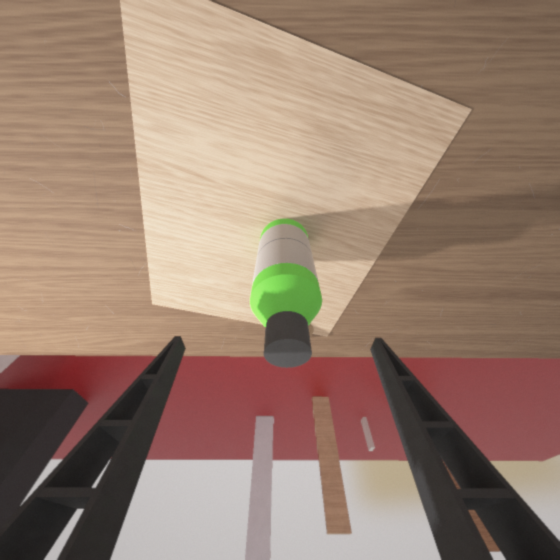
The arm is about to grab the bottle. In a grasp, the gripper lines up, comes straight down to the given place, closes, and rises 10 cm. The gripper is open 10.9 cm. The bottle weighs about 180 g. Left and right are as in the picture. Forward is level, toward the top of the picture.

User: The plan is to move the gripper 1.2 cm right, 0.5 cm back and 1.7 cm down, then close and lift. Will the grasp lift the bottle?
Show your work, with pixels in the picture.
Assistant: Open fingertips: (214, 324) and (380, 326)
Their height above the table: 12.0 cm
Way in: clear.
The fingers overlap it by 2.1 cm from their tips.
Width at the pads: 2.8 cm
Once gripped, the pads press on it head-on.
Weight: about 180 g
Center of mass: (285, 272), 0.1 cm horizontally from the middle of where it's gripped
The pads can hold that.
Answer: Yes.

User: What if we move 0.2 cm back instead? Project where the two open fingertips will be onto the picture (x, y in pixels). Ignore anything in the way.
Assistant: (184, 344) and (371, 345)

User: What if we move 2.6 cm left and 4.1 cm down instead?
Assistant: (168, 295) and (318, 296)

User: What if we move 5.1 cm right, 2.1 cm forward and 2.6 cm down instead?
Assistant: (273, 285) and (450, 286)

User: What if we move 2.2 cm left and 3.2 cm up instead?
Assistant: (110, 401) and (348, 402)
